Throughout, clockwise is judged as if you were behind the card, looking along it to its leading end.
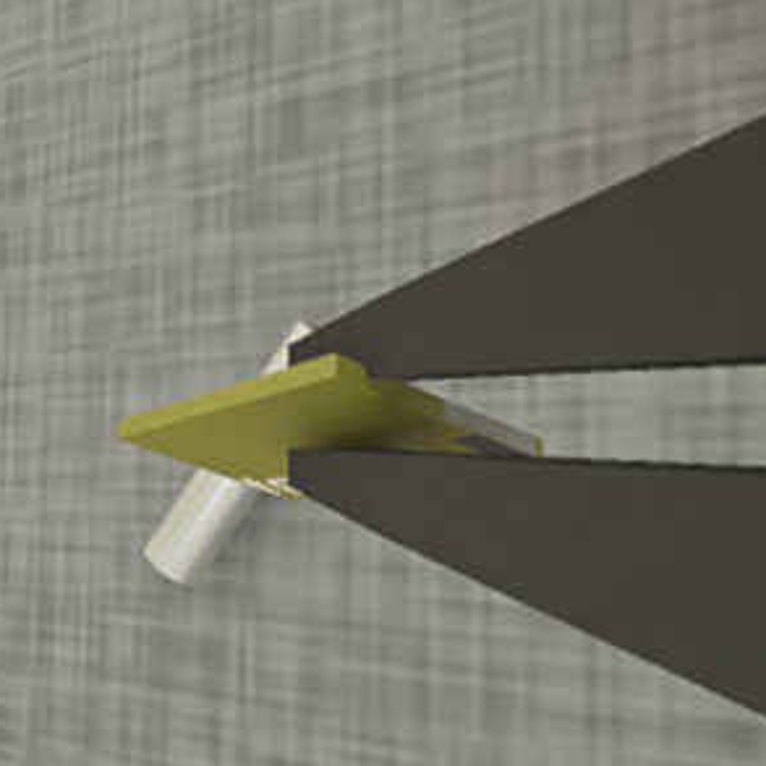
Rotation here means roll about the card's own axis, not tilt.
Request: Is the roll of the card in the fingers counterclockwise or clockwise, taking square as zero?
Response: Clockwise

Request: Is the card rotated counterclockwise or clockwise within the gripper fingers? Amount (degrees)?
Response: Clockwise, 17.7 degrees
